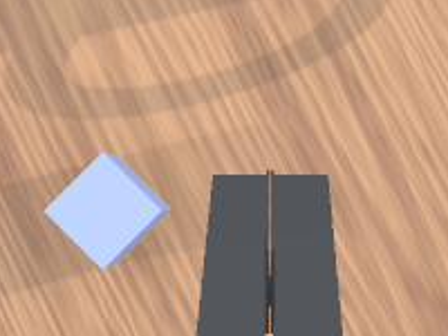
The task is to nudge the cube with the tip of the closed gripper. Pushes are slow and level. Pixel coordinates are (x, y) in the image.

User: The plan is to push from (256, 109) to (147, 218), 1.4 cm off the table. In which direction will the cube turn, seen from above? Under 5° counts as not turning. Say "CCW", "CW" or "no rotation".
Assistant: CW
